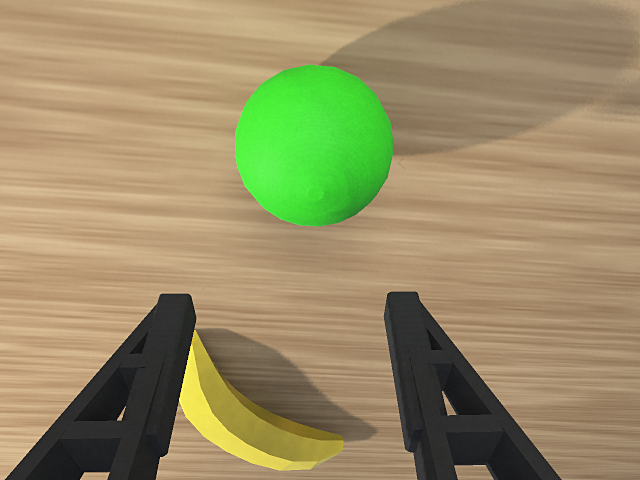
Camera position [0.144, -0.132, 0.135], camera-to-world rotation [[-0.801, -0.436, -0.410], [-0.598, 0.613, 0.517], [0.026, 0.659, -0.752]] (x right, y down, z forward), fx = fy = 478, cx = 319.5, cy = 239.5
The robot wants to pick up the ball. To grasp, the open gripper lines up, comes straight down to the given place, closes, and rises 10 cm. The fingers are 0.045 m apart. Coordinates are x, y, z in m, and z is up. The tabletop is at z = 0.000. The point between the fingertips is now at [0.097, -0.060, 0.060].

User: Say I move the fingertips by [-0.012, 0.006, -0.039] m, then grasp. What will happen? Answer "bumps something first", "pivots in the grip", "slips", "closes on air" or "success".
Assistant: closes on air
